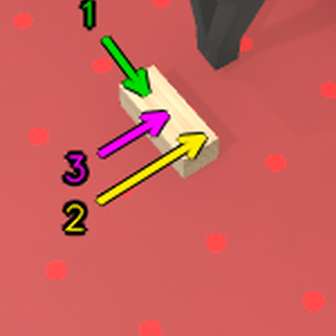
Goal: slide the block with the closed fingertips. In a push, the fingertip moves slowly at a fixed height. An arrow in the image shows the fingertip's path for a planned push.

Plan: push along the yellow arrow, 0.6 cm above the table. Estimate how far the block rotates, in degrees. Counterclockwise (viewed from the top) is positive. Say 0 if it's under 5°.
46

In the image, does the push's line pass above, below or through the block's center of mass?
Below it

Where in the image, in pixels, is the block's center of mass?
(168, 121)

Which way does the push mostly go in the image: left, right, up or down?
right

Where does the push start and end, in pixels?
From (100, 200) to (201, 137)
